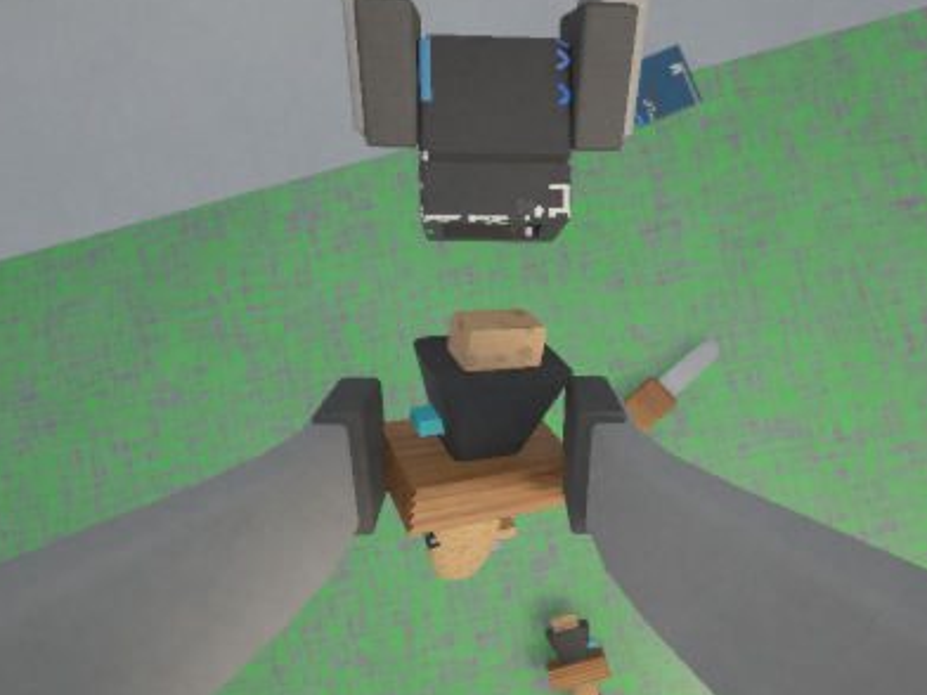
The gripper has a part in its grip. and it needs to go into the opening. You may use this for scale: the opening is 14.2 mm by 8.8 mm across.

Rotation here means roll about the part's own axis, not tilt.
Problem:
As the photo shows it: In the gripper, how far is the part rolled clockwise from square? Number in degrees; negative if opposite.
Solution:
-25
